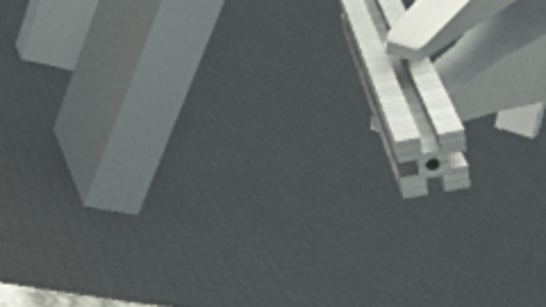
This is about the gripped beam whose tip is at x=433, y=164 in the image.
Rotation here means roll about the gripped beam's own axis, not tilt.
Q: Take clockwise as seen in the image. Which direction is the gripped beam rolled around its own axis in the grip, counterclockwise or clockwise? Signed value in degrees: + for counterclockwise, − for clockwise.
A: 17
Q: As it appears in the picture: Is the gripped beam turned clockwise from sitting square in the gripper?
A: no
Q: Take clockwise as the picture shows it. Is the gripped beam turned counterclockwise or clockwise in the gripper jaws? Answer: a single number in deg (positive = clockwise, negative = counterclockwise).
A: -17
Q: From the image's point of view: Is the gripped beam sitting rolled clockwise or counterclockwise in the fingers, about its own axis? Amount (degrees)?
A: 17 degrees counterclockwise
